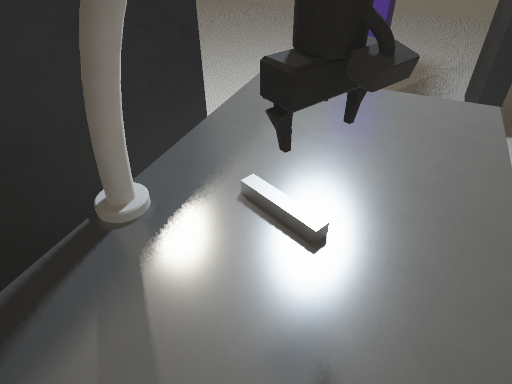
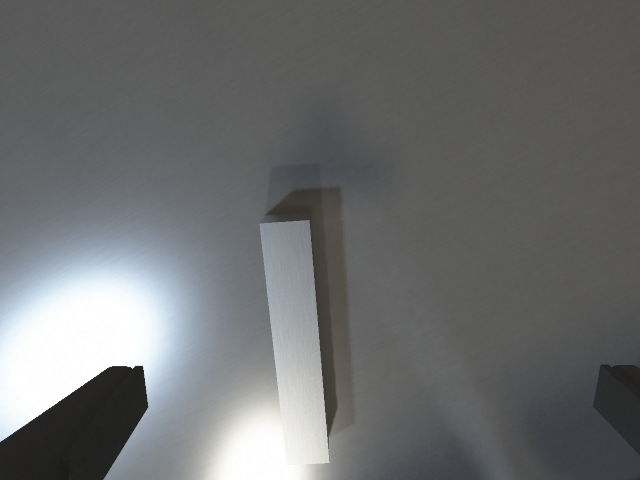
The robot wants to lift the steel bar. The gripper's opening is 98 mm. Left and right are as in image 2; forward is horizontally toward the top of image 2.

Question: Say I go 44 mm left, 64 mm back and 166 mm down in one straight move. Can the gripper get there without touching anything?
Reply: Yes.
